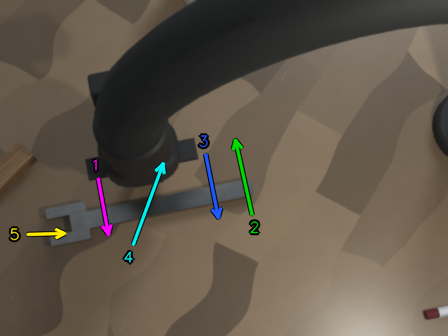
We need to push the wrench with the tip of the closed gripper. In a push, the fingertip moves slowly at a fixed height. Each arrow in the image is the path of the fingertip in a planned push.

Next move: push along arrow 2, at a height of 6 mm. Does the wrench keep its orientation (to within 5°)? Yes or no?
No
